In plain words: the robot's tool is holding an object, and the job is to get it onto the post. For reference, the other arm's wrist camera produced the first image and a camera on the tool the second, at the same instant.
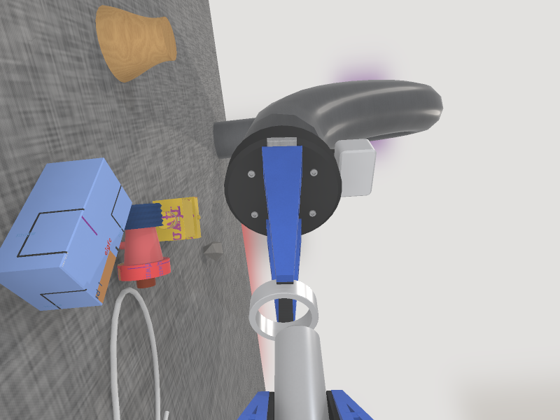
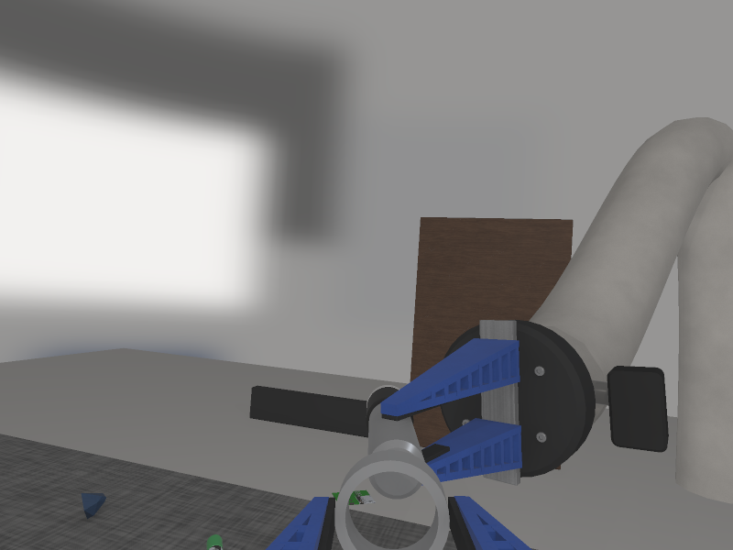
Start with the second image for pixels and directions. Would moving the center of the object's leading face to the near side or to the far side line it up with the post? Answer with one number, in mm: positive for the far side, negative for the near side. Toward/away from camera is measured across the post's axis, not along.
-5.3

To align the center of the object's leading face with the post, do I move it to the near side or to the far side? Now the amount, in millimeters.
5.3 mm to the near side

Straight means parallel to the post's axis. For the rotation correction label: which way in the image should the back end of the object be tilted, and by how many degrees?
Right, 3°

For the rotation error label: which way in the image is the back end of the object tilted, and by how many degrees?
Left, 3°
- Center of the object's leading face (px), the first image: [283, 318]
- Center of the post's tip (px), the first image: [297, 336]
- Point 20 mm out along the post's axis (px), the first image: [295, 300]
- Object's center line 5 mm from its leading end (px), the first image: [283, 310]
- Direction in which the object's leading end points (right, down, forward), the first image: [0.01, 0.51, -0.86]
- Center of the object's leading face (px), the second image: [391, 504]
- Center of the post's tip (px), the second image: [397, 471]
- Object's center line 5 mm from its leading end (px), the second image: [391, 512]
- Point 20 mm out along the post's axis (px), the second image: [400, 498]
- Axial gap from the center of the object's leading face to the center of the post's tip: 10.9 mm
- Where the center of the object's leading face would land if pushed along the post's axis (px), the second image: [390, 489]
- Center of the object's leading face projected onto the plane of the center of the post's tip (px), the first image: [284, 339]
